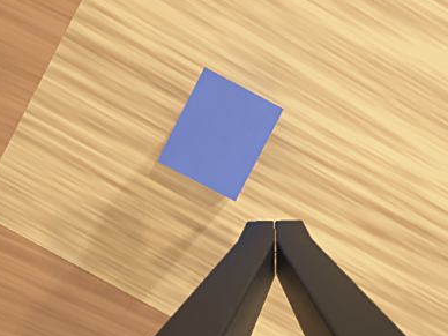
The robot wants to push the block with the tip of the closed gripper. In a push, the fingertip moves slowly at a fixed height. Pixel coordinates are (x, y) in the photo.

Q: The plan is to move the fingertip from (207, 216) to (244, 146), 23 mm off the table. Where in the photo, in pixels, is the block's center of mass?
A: (226, 133)

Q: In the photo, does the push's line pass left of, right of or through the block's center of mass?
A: Right of it

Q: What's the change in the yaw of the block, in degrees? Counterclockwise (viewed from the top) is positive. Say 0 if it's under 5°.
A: 34
